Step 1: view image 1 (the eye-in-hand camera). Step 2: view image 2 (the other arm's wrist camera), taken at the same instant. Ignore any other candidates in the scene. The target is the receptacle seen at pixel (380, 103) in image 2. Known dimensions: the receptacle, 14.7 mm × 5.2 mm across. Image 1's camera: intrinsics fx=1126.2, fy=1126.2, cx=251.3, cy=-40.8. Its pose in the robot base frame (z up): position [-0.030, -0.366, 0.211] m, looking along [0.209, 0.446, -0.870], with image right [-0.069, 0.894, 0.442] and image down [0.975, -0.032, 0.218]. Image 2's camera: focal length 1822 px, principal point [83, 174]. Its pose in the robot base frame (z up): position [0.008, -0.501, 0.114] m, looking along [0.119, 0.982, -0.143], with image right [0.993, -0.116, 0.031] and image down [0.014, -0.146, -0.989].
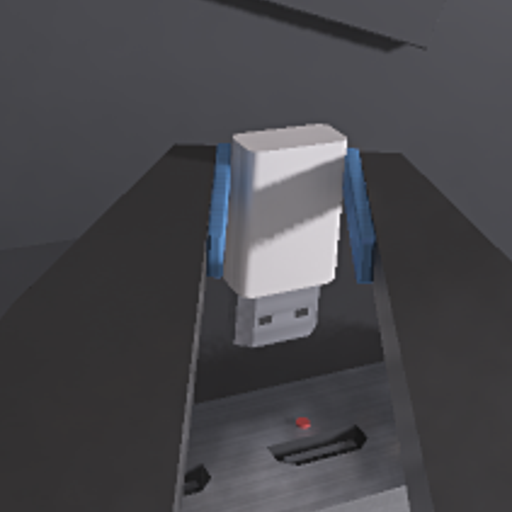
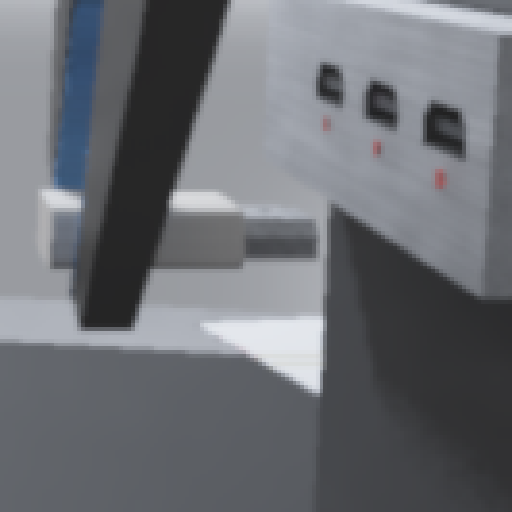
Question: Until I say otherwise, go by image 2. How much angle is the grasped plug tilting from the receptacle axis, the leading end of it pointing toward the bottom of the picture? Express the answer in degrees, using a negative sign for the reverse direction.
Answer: 0
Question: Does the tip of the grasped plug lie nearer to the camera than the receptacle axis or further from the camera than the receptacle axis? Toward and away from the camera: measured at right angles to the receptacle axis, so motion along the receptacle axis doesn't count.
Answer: Further
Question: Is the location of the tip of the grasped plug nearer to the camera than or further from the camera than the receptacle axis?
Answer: Further
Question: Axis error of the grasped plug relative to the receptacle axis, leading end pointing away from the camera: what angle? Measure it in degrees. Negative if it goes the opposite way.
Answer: 0
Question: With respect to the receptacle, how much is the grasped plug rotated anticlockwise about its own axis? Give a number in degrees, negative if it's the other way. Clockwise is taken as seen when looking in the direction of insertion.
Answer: 1
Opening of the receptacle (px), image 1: [321, 446]
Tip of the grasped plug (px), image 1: [274, 334]
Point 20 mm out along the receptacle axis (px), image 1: [333, 316]
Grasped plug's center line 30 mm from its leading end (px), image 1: [289, 147]
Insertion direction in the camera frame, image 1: [-0.07, 0.98, 0.21]
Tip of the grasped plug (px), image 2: [304, 231]
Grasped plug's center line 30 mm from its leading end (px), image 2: [57, 228]
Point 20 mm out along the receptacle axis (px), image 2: [216, 100]
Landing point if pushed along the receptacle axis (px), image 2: [373, 232]
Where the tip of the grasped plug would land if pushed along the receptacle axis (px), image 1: [270, 385]
